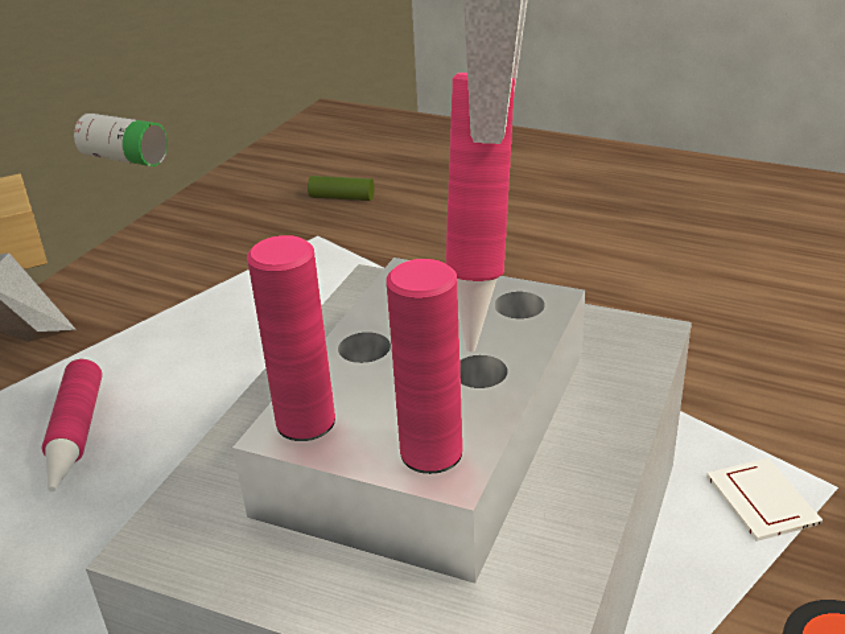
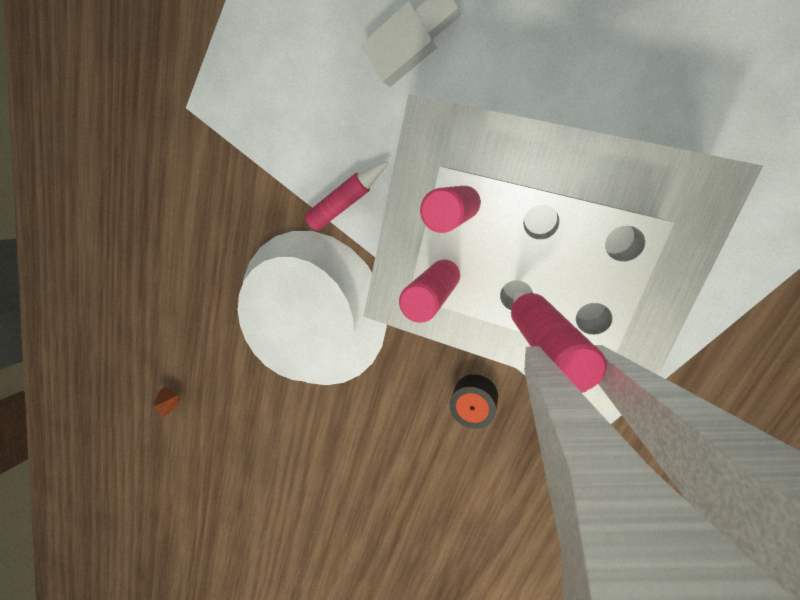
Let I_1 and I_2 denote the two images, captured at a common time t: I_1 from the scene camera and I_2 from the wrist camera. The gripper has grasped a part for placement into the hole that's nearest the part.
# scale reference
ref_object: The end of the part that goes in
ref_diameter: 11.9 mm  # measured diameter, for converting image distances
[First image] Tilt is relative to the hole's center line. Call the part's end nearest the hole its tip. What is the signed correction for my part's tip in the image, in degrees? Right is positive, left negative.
4°
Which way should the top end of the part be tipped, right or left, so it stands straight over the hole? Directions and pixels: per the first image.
It should be tipped left.
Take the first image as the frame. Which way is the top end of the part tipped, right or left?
It's tipped right.
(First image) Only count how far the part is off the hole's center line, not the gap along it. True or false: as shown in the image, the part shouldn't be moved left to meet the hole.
True
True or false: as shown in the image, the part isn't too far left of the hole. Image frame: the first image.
False
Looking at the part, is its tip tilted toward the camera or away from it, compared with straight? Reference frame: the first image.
toward
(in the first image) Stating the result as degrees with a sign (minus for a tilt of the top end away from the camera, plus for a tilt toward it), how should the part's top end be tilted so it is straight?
+16°
